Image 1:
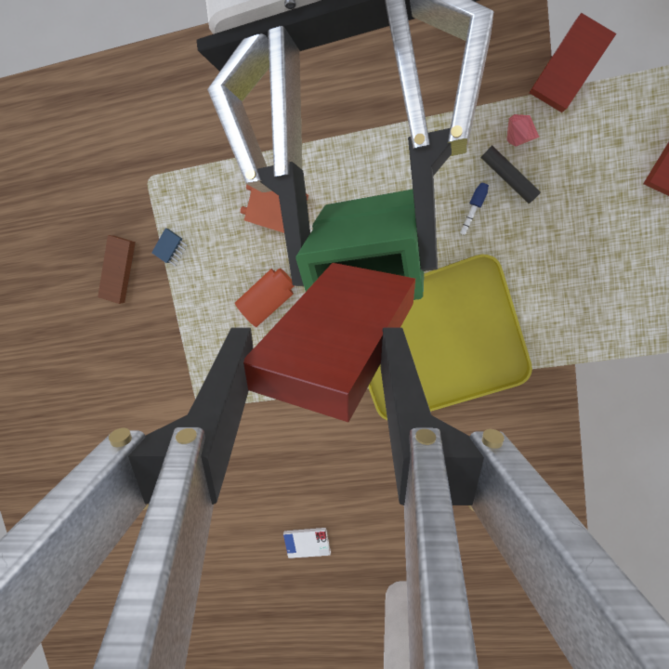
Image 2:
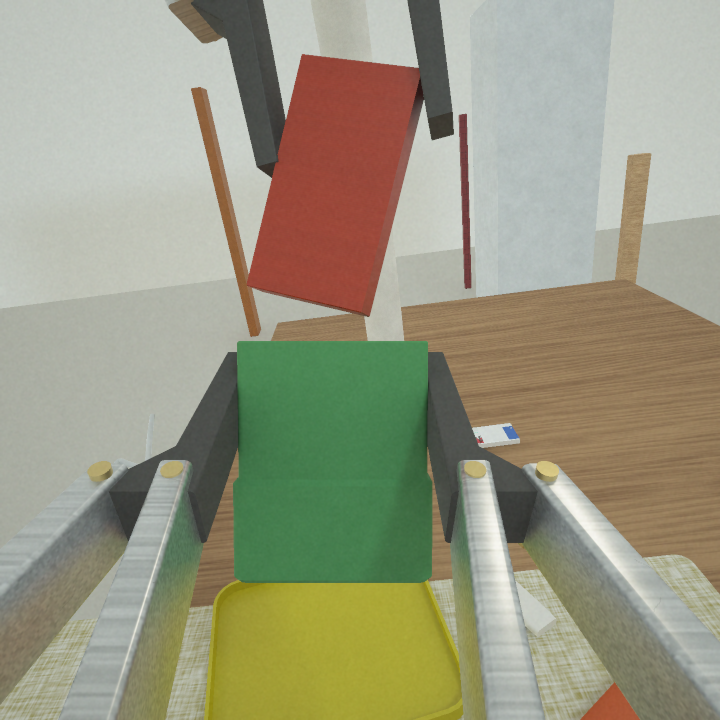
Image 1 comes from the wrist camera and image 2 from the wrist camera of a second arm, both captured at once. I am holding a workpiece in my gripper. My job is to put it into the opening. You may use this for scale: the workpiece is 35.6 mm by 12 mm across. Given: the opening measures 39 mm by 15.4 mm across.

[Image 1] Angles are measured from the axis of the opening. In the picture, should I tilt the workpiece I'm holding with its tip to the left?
Yes
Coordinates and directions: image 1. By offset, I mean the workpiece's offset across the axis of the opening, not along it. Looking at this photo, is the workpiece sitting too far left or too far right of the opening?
It's sitting too far right.
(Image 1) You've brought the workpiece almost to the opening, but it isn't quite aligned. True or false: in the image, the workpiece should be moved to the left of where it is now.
True
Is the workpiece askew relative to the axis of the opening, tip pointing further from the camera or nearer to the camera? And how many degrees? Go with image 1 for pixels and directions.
Nearer, 6°
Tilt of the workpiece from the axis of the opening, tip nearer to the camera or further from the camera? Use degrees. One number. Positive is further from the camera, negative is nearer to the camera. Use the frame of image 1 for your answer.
-6
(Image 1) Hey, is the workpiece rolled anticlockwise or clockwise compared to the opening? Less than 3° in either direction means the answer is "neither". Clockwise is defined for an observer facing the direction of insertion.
Clockwise
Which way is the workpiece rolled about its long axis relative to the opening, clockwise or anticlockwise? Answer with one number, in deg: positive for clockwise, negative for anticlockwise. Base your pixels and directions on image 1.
+13
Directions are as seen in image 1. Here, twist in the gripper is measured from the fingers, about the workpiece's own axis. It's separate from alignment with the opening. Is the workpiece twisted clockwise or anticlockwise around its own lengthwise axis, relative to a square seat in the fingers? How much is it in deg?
Anticlockwise, 1°
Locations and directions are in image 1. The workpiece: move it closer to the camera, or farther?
Farther
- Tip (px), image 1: (372, 282)
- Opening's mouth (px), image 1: (359, 277)
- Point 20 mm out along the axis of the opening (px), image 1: (352, 299)
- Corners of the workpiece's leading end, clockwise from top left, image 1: (332, 262), (415, 278), (413, 303), (333, 287)
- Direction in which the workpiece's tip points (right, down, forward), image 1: [0.41, -0.56, 0.72]
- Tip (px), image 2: (308, 301)
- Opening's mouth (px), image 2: (335, 340)
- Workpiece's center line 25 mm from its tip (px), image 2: (328, 219)
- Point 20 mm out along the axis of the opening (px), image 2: (334, 274)
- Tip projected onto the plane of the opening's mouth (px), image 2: (308, 340)
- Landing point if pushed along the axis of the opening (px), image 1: (375, 270)
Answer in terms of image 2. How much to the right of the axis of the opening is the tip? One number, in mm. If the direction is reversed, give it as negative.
-8
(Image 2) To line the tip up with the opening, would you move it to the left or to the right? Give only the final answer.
Right
